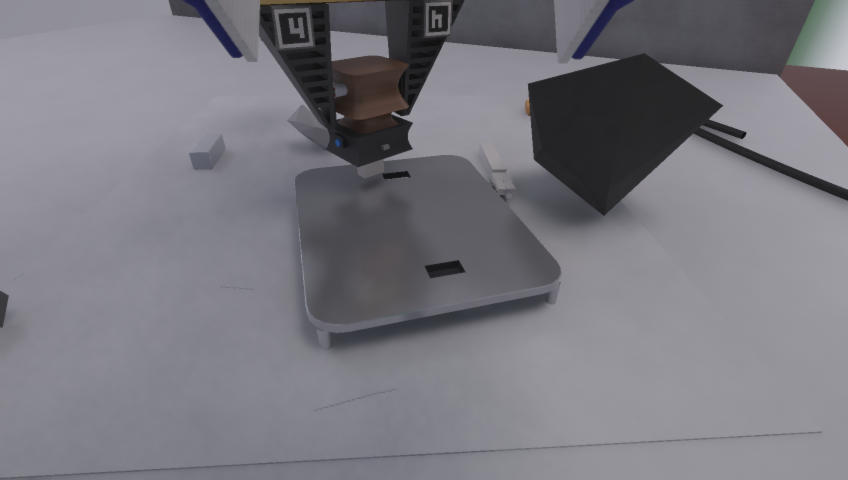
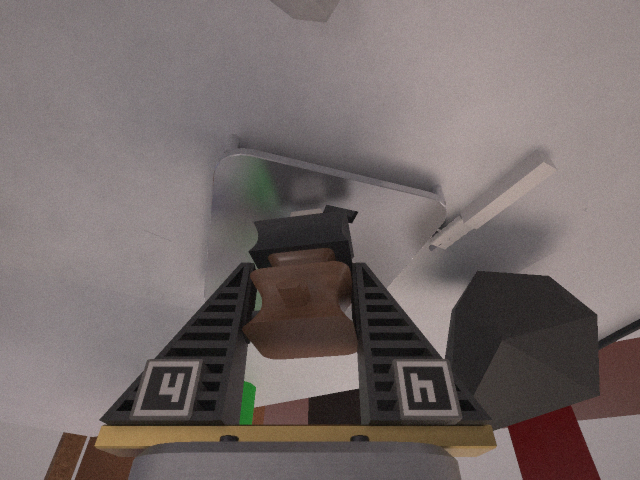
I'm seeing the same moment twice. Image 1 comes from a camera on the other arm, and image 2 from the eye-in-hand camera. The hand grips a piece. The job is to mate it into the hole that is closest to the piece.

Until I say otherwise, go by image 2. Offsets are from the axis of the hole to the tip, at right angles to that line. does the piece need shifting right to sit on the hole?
yes

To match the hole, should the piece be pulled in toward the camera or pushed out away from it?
Pushed out

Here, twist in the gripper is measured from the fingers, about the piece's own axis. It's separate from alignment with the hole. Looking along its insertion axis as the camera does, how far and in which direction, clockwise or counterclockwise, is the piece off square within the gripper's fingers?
It's 10.1° counterclockwise off square in the fingers.

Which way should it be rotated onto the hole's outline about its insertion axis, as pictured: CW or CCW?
CW

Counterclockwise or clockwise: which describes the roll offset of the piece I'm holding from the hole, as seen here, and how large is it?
Counterclockwise, 26.6°.

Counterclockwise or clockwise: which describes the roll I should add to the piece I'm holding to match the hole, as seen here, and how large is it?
Clockwise, 26.6°.
